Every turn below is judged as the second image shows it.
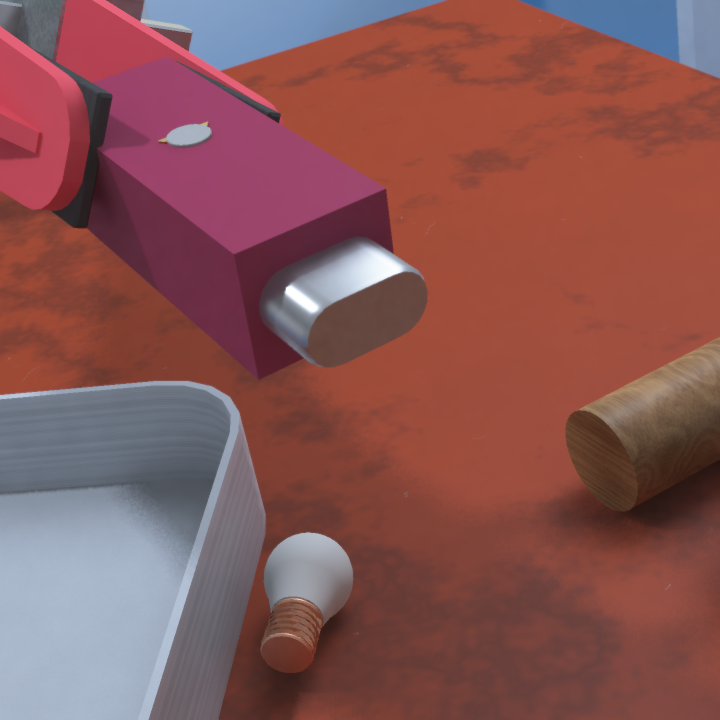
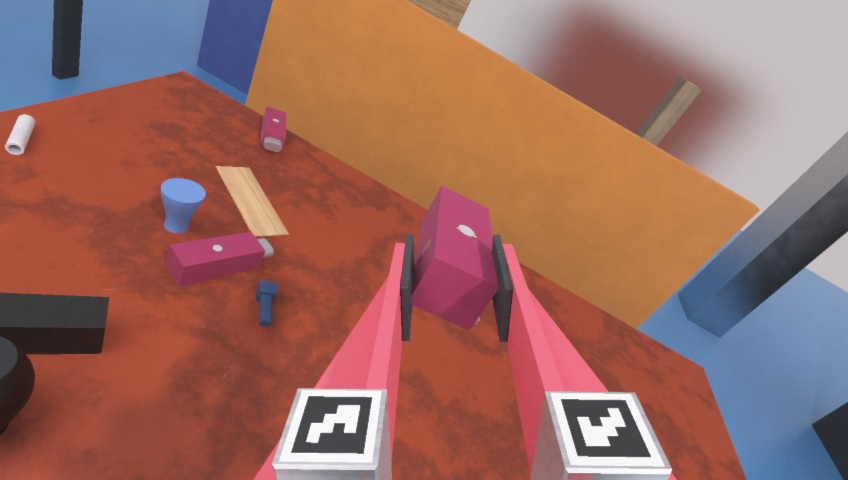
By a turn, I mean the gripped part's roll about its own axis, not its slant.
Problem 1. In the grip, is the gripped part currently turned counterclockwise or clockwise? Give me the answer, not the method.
Clockwise
